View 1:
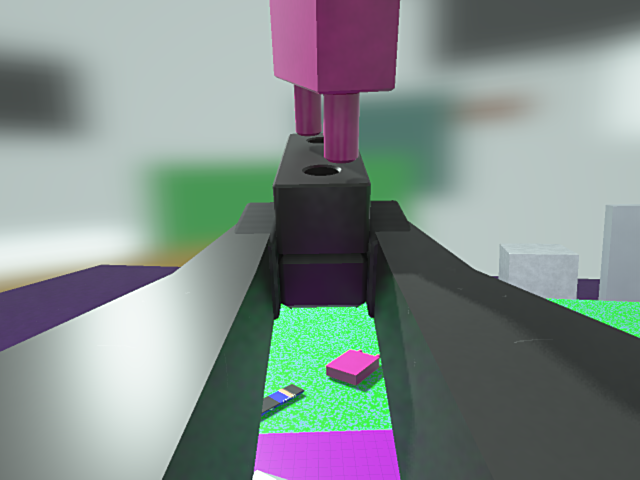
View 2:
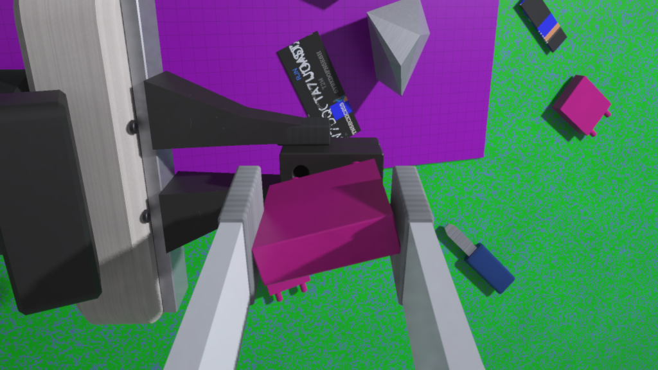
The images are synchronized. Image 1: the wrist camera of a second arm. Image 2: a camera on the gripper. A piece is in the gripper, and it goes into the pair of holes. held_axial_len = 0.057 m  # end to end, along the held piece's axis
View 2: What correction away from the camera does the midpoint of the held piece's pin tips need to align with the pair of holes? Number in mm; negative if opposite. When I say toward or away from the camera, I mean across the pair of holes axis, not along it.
0
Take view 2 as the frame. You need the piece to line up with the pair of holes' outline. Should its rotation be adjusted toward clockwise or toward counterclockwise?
It should be adjusted toward clockwise.
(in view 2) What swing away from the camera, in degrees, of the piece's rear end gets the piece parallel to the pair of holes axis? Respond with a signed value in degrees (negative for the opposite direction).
0
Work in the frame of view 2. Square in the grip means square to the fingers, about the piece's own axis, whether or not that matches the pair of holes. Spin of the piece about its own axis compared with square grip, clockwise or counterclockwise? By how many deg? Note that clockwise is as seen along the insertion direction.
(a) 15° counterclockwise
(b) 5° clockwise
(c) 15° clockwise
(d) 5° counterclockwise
a
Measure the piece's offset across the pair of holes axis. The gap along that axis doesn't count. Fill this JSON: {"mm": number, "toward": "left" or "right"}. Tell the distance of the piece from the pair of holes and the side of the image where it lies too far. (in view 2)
{"mm": 2, "toward": "left"}
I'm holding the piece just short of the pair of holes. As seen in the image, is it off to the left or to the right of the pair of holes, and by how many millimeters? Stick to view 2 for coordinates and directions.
To the left, 2 mm
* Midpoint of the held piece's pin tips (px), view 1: x=322, y=145
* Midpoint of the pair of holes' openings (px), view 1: x=321, y=153
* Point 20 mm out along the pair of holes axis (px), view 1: x=319, y=36
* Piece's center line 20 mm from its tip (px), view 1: x=321, y=23
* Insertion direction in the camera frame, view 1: [0.02, 0.89, 0.45]
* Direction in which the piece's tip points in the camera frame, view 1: [0.02, 0.90, 0.44]
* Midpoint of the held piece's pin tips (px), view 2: x=325, y=176
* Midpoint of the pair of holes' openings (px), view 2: x=331, y=173
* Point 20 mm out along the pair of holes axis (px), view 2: x=331, y=193
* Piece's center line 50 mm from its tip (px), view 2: x=326, y=239
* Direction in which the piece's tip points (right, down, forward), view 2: [-0.01, -0.35, 0.94]
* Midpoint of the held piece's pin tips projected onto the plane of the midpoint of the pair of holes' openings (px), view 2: x=325, y=174
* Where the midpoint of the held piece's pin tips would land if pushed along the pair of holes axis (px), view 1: x=322, y=156
